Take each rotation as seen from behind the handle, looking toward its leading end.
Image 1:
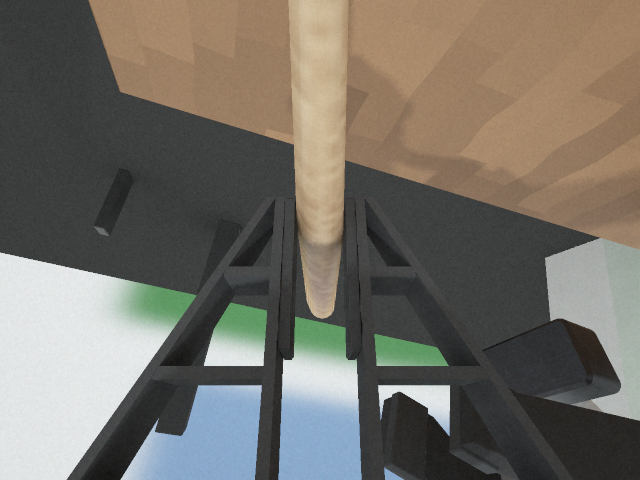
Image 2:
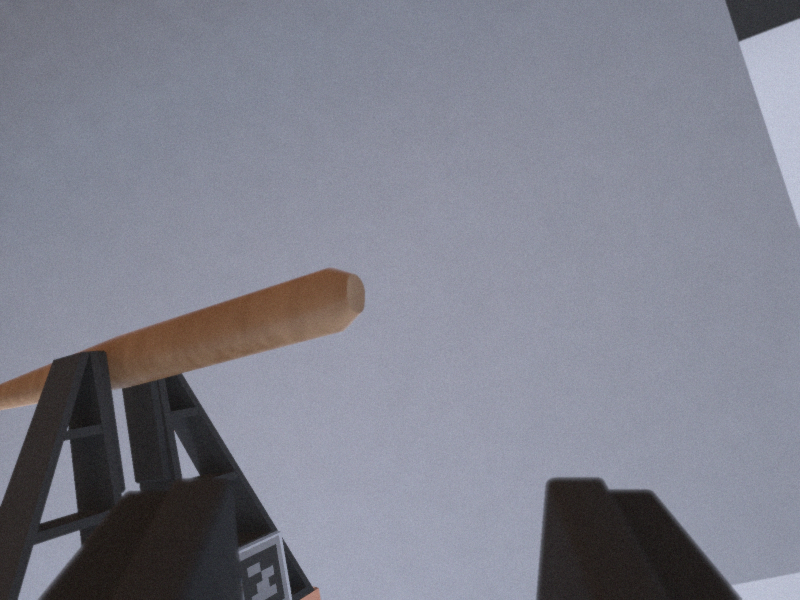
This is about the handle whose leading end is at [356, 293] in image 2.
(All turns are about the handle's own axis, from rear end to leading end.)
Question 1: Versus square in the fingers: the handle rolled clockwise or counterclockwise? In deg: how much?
counterclockwise, 24°
